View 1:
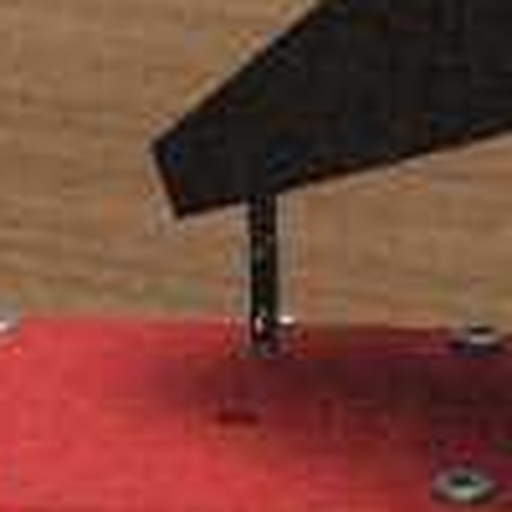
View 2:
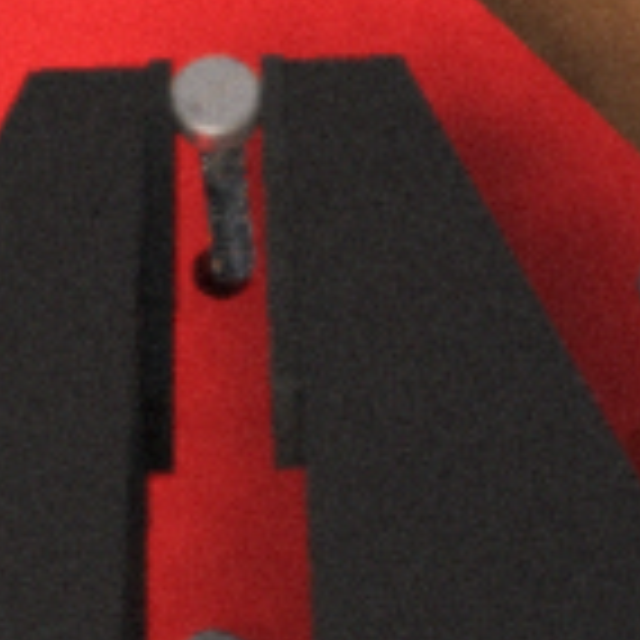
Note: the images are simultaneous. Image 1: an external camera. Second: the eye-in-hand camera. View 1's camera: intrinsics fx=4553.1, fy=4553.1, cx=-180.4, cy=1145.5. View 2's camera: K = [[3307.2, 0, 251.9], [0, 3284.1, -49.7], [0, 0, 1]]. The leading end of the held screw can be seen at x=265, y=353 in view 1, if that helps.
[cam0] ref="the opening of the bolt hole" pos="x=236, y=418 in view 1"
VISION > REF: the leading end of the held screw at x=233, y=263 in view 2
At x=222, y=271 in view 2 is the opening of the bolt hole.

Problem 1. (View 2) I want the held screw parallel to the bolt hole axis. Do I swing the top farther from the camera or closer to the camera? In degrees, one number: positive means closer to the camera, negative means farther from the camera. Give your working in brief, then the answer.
Bottom at x=233, y=263
20 mm back along its center line: x=217, y=112
If it were straight, that would be at x=223, y=123
The difference has a component of 11.1 px farther from the camera
At about 14.01 px/mm, that's 11.1 / 14.01 = 0.8 mm
Its top leans asin(0.8 / 20) = 2° that way, so its bottom points closer to the camera
So: 2
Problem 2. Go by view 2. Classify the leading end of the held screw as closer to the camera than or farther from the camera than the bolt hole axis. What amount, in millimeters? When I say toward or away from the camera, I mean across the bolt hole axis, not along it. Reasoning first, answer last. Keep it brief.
View 2: bottom at x=233, y=263, bolt hole at x=222, y=271
View 1: bottom at x=265, y=353, bolt hole at x=236, y=418
Let g be the gap along the axis, d the offset away from view 2's camera, and s the offset to the right in view 2
s ≈ 0.8 mm
In view 2 it looks 0.5 mm out along the axis: 0.44 g + 0.9 d = 0.5
In view 1 it looks 6.0 mm out along the axis: 0.94 g + 0.22 d + 0.25 s = 6.0
Solving: g = 6.8 mm, d = -2.8 mm
So: Closer, 2.8 mm
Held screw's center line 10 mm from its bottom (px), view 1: x=263, y=249
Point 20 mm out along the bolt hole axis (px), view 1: x=240, y=211
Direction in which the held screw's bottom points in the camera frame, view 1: [0.07, 0.88, 0.46]
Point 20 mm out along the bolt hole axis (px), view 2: x=212, y=136
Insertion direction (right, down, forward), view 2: [0.03, 0.52, 0.85]
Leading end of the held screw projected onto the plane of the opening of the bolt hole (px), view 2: x=236, y=306
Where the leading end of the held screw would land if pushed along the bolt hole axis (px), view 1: x=264, y=422
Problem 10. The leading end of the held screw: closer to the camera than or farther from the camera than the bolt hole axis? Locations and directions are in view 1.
Closer
